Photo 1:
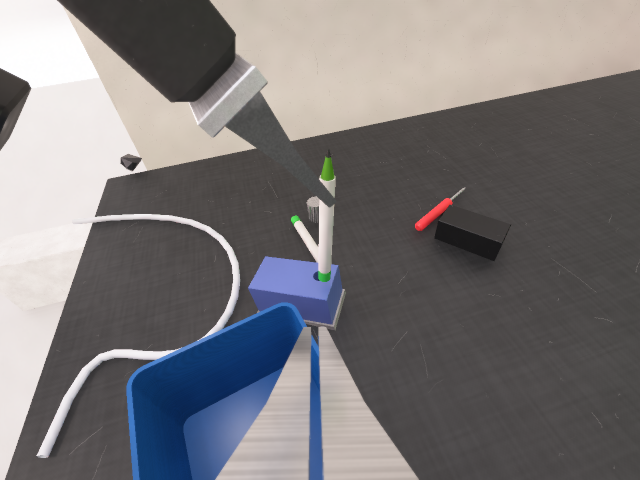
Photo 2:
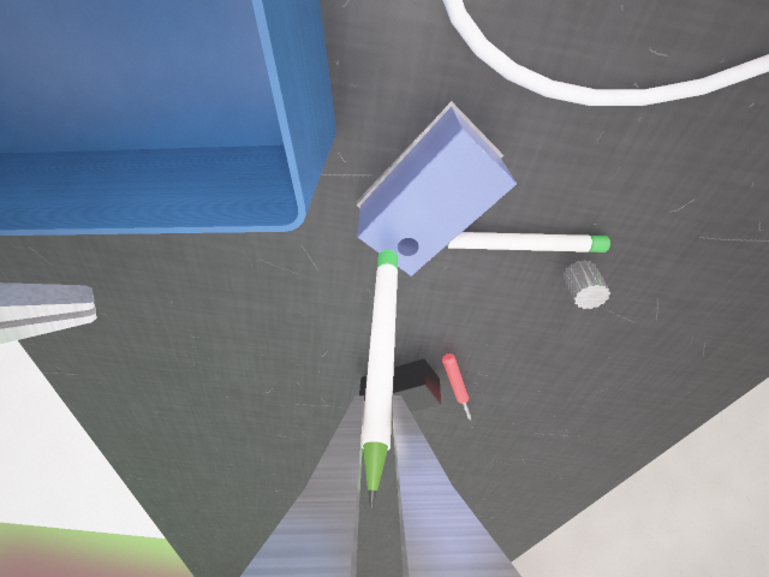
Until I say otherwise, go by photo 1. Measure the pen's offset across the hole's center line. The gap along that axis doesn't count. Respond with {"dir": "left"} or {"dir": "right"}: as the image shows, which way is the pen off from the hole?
{"dir": "right"}

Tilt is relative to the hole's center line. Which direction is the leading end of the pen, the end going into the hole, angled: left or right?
left

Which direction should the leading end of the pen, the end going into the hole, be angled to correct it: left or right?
right

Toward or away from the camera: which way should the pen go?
Away from the camera

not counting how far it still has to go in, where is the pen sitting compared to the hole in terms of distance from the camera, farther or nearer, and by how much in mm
nearer, 9 mm

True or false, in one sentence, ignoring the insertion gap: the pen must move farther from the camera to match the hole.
True, it must move farther from the camera.
